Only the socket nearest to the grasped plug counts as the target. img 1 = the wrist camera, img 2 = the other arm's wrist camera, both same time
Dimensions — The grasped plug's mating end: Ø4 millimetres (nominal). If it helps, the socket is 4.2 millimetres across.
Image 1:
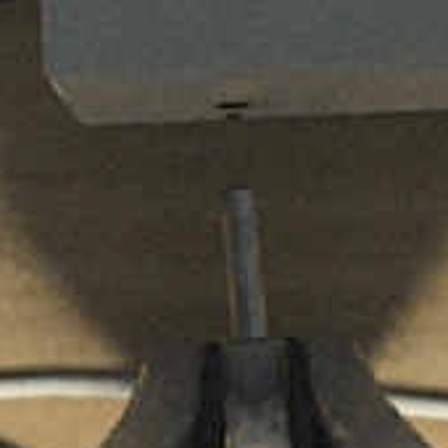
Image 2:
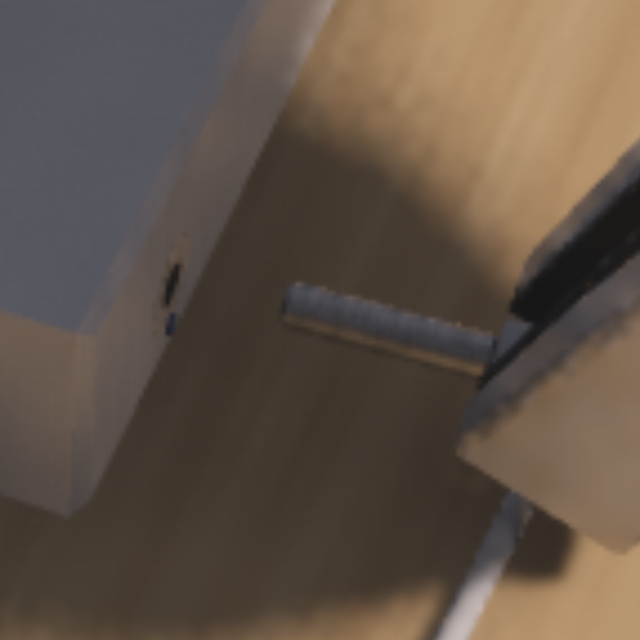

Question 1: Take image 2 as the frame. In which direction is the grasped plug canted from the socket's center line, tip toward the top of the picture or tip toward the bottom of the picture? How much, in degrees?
2° down
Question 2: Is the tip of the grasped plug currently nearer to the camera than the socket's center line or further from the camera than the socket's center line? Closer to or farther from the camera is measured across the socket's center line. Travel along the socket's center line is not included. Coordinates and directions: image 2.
nearer
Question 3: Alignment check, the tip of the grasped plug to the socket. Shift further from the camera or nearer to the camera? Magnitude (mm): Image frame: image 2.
1.4 mm further
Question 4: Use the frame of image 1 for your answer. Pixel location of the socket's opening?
(233, 105)
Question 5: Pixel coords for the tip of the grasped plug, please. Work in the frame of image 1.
(237, 186)
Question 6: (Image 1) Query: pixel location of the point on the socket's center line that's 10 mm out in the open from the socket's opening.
(237, 190)
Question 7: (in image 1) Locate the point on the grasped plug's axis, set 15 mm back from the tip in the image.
(248, 317)
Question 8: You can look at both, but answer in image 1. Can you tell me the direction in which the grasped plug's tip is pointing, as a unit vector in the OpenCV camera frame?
[-0.09, -0.99, 0.08]
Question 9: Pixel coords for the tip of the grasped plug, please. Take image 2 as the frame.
(284, 303)
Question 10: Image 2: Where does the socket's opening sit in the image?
(171, 284)
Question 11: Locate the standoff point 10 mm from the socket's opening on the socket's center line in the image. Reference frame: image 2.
(284, 319)
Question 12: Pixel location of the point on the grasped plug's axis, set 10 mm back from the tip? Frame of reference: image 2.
(401, 335)
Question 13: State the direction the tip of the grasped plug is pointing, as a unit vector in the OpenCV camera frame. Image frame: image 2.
[-0.94, -0.27, 0.19]
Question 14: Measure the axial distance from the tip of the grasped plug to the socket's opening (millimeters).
9.8
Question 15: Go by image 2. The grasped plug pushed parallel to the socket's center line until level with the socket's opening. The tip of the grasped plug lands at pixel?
(172, 269)
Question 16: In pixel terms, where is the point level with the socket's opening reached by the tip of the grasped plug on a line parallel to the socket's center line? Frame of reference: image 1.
(232, 102)
